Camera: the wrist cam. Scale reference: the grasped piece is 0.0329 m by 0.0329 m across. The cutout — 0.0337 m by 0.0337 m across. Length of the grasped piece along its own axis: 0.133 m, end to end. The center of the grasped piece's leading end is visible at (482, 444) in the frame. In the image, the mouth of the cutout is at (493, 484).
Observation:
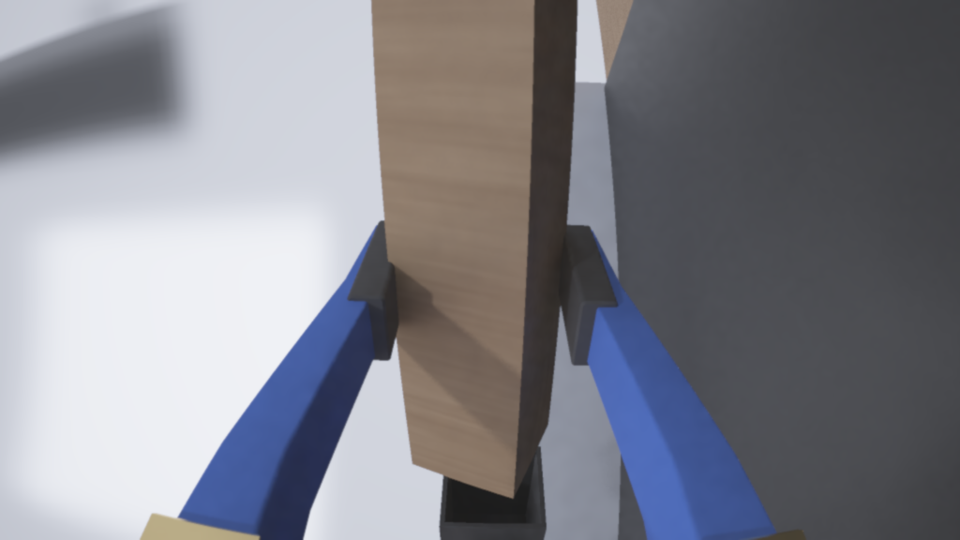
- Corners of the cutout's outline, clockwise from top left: (449, 447), (536, 449), (541, 523), (444, 522)
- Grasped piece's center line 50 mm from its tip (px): (482, 313)
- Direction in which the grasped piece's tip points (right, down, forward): [0.00, 0.88, 0.47]
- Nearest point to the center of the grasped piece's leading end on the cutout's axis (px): (496, 431)
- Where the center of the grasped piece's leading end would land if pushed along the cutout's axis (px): (481, 496)
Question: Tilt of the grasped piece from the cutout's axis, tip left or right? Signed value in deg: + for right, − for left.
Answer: 1
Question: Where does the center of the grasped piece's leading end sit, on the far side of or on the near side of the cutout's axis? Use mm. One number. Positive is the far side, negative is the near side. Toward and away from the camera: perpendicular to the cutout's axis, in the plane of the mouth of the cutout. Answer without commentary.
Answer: -5.7
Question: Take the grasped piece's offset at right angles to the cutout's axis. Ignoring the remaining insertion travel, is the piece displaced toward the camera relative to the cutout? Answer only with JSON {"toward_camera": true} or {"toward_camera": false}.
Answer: {"toward_camera": true}
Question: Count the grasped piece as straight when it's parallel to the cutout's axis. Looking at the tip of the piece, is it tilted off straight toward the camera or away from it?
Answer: Toward
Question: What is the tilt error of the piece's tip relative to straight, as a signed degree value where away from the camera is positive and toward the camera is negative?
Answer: -5°
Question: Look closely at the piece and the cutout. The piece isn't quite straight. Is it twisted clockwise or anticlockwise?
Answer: clockwise
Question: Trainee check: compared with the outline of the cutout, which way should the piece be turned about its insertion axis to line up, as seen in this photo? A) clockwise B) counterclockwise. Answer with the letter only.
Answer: B
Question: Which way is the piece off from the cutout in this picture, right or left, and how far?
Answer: Left, 4.2 mm
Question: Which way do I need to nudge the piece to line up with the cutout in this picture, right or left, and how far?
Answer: Right, 4.2 mm
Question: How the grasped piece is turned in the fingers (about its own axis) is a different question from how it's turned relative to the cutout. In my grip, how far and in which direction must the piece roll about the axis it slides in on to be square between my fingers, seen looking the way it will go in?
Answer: 22° counterclockwise
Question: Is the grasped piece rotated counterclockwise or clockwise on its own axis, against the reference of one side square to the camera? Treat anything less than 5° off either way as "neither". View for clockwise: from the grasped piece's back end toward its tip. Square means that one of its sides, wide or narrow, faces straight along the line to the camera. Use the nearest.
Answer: Clockwise
